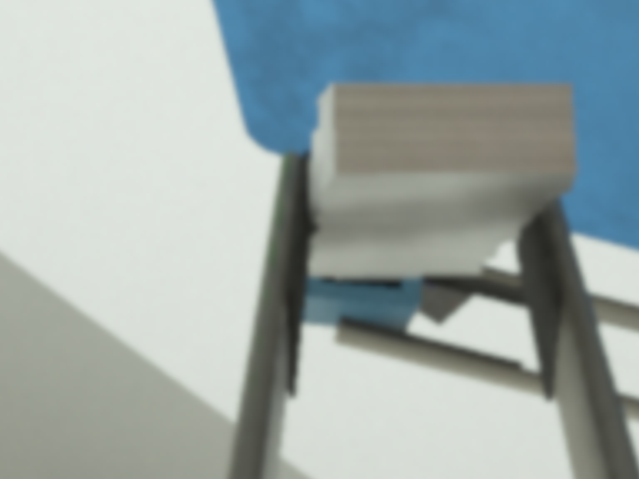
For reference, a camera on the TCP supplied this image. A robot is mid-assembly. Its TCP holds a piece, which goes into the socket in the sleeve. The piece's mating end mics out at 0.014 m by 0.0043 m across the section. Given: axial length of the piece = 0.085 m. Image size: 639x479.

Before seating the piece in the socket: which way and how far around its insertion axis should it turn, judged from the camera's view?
clockwise 7°

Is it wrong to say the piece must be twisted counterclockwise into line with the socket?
Yes

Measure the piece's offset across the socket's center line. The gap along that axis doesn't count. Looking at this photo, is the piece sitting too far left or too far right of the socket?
It's sitting too far right.

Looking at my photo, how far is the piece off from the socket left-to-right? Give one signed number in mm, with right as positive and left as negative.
+2 mm

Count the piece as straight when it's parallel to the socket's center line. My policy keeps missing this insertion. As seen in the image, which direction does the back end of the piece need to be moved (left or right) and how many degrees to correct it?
Left, 3 degrees

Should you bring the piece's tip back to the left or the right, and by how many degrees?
The right, 3°

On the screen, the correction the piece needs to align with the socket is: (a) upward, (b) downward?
(a) upward

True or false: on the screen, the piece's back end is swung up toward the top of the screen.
False

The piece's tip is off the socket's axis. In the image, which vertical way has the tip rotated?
Up

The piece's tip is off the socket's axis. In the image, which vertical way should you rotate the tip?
Down
